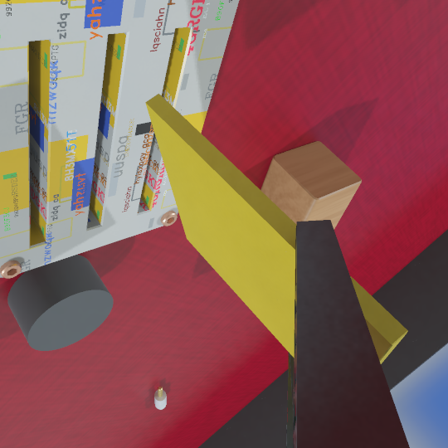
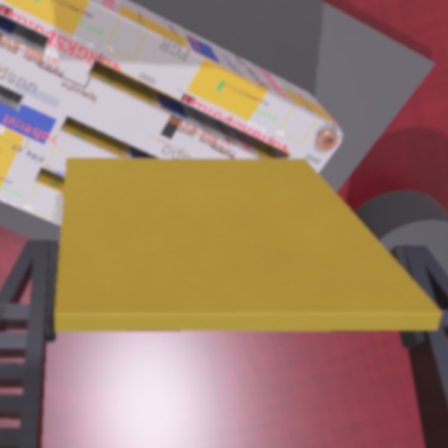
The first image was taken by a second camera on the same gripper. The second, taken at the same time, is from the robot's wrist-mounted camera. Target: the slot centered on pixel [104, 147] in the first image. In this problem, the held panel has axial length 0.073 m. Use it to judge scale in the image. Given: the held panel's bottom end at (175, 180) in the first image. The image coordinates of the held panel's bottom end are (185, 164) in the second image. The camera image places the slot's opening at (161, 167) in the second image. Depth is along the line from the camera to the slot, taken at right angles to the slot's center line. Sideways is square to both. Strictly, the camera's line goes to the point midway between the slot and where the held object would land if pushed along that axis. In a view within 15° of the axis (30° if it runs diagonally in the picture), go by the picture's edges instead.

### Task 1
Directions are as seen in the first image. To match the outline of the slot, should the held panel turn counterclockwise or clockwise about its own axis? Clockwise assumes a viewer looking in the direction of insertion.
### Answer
Clockwise
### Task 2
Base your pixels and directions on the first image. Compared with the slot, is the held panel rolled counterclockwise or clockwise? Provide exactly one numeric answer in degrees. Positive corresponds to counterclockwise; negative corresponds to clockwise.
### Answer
25
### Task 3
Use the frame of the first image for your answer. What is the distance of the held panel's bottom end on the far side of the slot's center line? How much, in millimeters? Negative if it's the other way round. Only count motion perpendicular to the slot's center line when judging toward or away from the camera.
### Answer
7
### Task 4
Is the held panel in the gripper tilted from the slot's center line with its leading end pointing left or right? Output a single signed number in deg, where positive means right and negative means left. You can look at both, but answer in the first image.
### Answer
-3
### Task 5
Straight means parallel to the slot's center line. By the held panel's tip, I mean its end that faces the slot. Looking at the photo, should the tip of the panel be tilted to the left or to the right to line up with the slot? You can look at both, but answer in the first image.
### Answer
To the right.
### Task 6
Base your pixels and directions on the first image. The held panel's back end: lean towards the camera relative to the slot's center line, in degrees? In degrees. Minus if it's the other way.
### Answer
-2
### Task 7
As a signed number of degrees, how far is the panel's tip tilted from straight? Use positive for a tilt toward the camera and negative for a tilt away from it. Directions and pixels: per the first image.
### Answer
+2°
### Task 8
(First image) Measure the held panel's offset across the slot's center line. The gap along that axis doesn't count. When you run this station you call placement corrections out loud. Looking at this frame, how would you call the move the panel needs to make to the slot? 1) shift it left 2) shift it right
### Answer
1
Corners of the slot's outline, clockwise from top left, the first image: (109, 35), (127, 33), (101, 225), (87, 229)
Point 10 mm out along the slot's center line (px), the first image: (121, 168)
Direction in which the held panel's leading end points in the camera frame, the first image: [-0.61, -0.68, 0.41]
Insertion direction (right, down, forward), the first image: [-0.56, -0.70, 0.45]
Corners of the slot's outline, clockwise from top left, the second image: (66, 116), (256, 203), (247, 215), (59, 129)
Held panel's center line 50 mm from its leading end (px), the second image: (221, 255)
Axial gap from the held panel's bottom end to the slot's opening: 20 mm
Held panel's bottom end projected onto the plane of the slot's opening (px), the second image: (178, 136)
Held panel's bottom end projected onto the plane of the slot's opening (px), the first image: (139, 138)
